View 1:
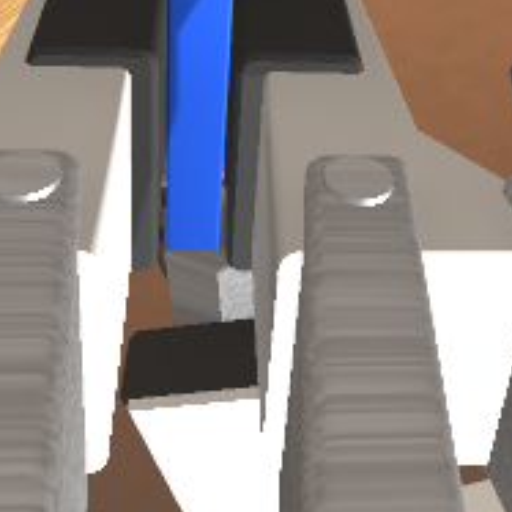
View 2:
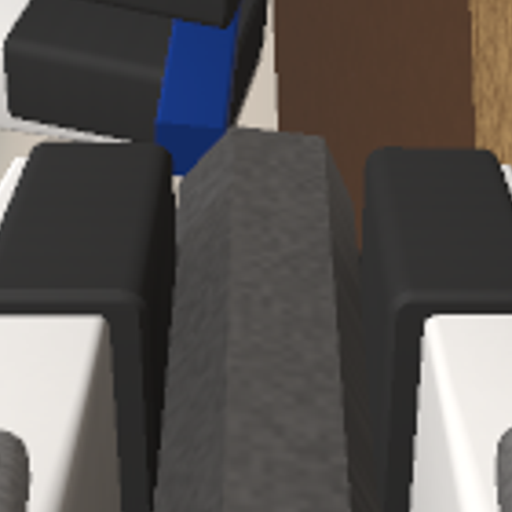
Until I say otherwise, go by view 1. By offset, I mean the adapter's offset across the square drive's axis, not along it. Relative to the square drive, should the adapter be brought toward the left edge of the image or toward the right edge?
It should be brought toward the left edge.
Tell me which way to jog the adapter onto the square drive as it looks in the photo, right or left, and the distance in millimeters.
Left, 2.6 millimeters
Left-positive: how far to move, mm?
2.6 mm
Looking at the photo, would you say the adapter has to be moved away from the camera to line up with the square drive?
No
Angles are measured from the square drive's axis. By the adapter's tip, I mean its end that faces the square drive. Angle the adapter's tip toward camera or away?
away
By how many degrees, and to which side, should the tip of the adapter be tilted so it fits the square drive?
5° to the right
